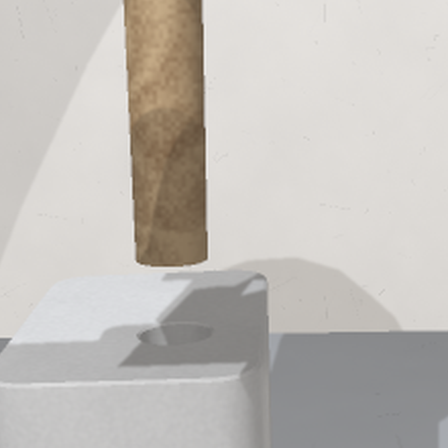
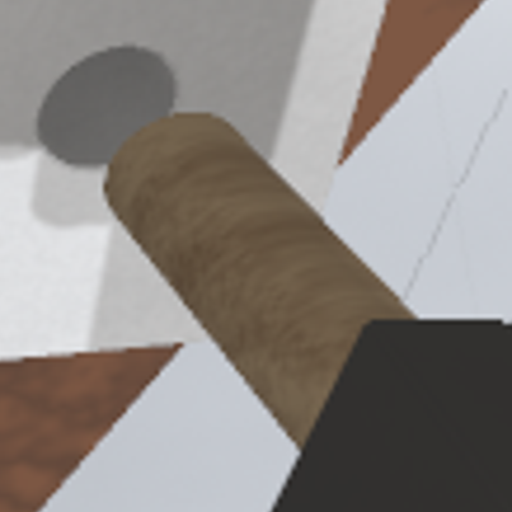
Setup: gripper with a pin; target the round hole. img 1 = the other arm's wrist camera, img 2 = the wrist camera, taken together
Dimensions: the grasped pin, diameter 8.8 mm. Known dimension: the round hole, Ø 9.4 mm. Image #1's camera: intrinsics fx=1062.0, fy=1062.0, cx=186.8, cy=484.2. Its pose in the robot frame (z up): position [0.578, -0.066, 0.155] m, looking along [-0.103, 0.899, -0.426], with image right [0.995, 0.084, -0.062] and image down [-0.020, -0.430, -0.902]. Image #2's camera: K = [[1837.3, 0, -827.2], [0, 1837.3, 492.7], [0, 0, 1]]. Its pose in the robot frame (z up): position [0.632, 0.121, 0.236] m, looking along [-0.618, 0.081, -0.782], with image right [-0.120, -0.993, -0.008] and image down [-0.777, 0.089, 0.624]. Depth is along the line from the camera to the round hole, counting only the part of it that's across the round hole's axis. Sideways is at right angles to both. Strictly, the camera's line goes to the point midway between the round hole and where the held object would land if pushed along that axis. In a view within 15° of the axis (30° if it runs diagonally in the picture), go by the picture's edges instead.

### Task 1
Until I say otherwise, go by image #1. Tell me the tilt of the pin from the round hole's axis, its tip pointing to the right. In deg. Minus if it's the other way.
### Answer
-2
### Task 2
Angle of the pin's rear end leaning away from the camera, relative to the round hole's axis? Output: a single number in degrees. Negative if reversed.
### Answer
1
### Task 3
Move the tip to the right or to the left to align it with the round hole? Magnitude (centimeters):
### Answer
Left, 0.01 cm
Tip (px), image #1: [171, 259]
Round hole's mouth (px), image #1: [175, 332]
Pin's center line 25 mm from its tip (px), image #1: [164, 37]
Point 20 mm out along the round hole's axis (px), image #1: [164, 170]
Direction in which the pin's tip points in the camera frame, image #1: [0.03, 0.91, 0.41]
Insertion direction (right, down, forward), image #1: [0.06, 0.90, 0.43]
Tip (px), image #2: [172, 171]
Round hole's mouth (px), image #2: [108, 110]
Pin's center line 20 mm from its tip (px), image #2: [308, 327]
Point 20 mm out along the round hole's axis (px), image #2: [231, 255]
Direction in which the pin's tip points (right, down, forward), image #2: [0.03, -0.60, 0.80]
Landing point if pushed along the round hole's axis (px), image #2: [117, 106]
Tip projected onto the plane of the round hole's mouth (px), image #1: [176, 334]
